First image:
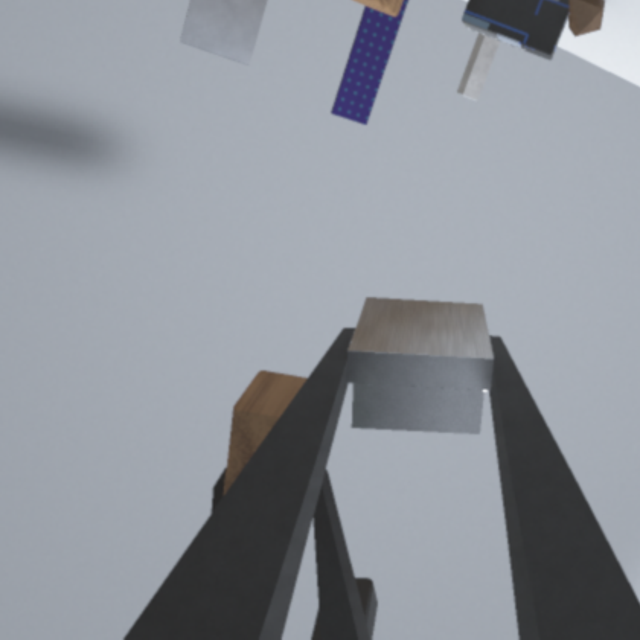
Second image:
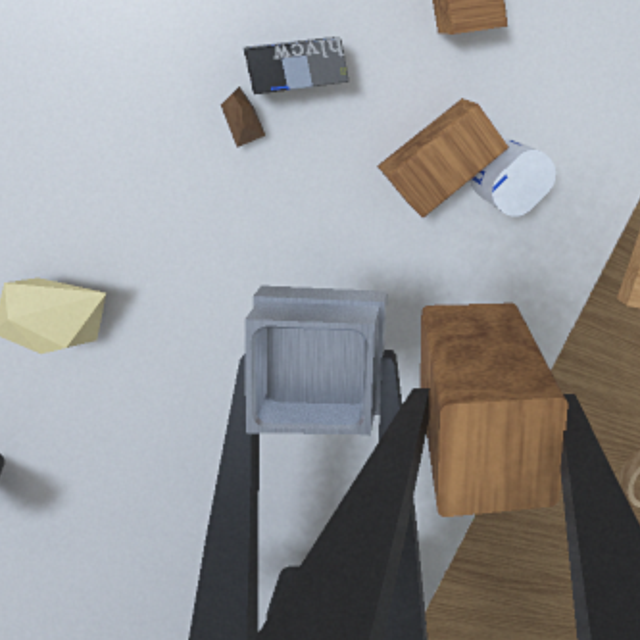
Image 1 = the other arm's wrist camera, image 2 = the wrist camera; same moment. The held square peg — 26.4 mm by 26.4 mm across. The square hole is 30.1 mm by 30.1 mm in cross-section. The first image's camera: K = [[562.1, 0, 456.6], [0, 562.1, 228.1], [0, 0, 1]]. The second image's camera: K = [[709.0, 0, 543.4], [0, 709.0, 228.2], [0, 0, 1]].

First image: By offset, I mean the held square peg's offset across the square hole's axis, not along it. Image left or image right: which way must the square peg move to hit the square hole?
Image right
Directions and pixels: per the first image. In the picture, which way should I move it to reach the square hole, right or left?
right
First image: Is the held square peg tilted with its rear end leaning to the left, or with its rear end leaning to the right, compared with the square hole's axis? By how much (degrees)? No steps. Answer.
left, 6°
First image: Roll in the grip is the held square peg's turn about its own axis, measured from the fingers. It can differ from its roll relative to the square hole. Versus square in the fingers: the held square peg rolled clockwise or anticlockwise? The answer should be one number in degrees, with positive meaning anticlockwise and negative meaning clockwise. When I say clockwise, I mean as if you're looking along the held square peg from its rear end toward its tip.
0
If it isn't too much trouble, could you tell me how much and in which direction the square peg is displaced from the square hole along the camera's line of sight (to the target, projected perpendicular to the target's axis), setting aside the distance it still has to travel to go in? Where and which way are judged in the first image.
22.5 mm away from the camera
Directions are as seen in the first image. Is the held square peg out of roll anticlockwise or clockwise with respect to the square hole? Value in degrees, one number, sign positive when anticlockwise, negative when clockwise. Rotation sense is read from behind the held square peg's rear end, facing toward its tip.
2
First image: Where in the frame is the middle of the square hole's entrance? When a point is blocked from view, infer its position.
(418, 396)
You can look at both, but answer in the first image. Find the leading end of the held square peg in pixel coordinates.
(285, 394)
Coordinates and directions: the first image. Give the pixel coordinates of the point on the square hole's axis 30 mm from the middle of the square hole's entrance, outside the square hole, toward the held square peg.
(412, 480)
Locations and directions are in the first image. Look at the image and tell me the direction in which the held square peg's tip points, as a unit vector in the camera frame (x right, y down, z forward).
[0.19, -0.96, -0.22]
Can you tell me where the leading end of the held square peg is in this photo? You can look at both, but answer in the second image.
(469, 348)
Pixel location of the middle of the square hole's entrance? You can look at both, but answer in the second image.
(309, 379)
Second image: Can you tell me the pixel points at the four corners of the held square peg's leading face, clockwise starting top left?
(421, 305), (518, 302), (513, 388), (419, 394)
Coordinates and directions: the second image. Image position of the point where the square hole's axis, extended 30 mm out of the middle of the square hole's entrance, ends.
(286, 434)
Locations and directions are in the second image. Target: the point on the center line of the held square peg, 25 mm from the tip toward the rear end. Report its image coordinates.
(482, 393)
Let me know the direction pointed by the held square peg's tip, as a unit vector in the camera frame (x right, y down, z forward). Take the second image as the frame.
[-0.23, -0.28, 0.93]
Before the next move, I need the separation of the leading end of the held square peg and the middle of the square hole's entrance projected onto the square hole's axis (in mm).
11.8 mm
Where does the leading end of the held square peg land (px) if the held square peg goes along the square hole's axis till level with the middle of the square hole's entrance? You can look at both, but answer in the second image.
(468, 331)
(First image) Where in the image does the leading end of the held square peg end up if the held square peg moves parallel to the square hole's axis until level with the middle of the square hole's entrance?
(285, 362)
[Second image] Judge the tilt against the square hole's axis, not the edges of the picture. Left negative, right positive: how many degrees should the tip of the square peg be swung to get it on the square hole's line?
6°
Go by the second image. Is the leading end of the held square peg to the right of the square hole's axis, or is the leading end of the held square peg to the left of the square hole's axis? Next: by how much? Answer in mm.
right, 41.8 mm
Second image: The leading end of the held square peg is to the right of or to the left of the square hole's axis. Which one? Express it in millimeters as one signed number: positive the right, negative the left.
41.8
